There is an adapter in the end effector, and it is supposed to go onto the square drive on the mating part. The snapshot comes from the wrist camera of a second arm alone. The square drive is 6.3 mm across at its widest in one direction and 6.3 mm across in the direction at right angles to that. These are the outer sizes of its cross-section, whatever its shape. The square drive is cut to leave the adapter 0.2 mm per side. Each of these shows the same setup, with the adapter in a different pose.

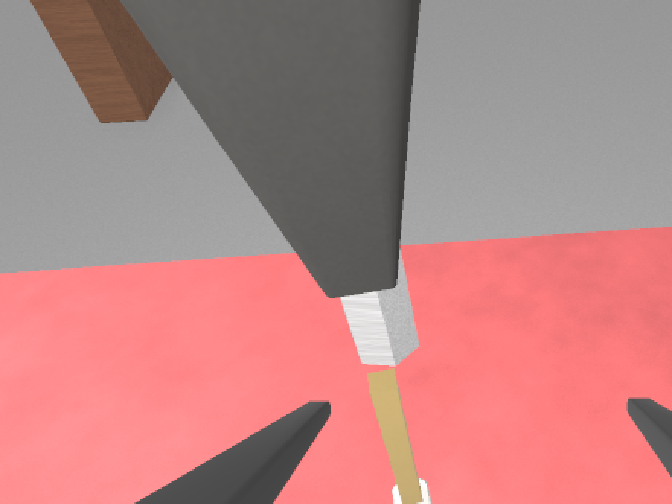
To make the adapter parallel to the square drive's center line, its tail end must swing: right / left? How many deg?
right, 1 deg
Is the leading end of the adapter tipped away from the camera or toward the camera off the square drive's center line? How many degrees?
toward, 3 deg
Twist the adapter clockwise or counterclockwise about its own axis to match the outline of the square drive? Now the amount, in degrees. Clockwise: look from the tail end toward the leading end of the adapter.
counterclockwise, 21 deg

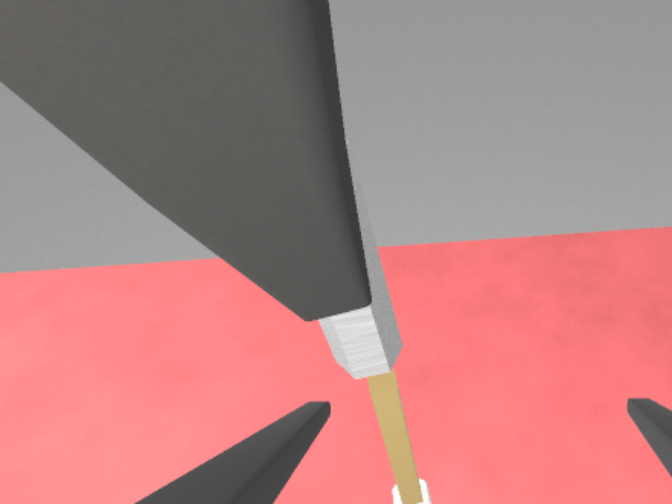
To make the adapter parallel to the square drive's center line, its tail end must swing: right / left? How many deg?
right, 3 deg
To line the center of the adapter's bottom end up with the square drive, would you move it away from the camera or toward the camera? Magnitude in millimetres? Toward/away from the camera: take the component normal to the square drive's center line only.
away, 1.2 mm
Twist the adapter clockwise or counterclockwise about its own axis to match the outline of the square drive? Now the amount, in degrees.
0 deg
